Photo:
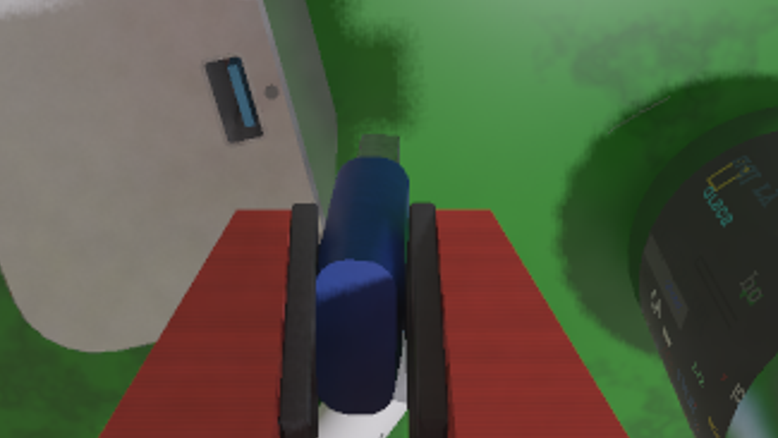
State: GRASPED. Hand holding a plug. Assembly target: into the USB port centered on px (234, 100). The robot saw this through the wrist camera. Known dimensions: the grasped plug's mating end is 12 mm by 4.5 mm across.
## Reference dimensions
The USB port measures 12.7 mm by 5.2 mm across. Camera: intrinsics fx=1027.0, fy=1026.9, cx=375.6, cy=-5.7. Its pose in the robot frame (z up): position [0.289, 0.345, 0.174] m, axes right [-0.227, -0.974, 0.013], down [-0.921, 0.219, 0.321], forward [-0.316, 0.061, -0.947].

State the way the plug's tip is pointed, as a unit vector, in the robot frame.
[-0.07, -0.07, -1.00]
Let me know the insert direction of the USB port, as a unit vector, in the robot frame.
[0.00, 0.00, -1.00]
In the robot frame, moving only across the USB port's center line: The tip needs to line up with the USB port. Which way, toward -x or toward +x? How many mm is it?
+x, 5.0 mm
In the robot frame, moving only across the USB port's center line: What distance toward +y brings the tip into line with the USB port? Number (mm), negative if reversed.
19.5
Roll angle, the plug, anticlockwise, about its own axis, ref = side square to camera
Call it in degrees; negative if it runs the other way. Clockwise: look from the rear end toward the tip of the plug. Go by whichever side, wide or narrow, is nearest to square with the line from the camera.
8
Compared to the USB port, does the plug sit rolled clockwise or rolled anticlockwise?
Clockwise
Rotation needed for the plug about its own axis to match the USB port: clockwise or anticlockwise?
Anticlockwise
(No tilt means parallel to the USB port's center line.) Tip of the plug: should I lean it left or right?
Left.
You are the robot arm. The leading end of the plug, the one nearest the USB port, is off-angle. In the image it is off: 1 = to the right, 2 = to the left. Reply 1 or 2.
1
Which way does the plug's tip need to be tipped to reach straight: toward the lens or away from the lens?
Toward the lens, by 2°.
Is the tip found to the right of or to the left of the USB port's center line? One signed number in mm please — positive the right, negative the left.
20.0
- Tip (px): (380, 179)
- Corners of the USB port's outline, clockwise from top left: (203, 63), (240, 55), (264, 136), (228, 143)
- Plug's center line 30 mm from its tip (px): (357, 324)
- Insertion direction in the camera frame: [-0.01, -0.32, 0.95]
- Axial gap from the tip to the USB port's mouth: 22.1 mm
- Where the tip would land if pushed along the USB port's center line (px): (377, 102)
